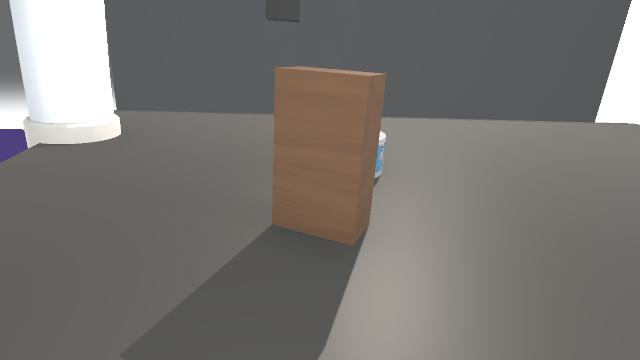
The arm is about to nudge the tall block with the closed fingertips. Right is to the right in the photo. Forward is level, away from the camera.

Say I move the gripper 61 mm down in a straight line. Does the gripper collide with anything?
Yes.
